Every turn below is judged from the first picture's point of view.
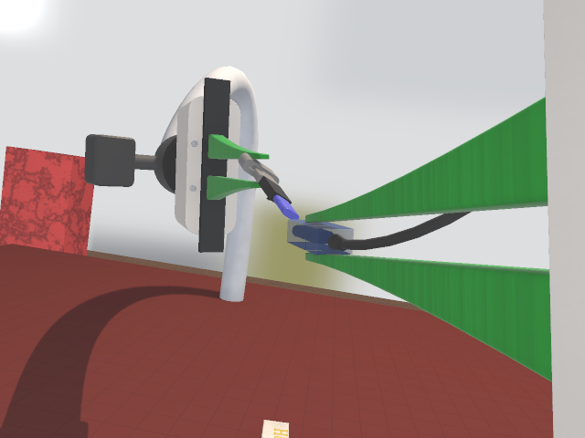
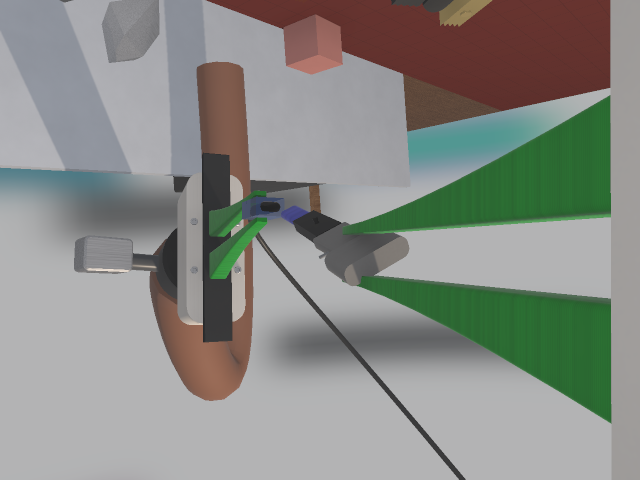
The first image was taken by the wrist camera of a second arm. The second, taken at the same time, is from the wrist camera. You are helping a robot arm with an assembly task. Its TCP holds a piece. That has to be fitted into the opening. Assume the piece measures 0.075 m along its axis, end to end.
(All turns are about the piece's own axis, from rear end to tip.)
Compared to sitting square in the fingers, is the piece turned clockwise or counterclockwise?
Clockwise

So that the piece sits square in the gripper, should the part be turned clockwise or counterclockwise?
Counterclockwise
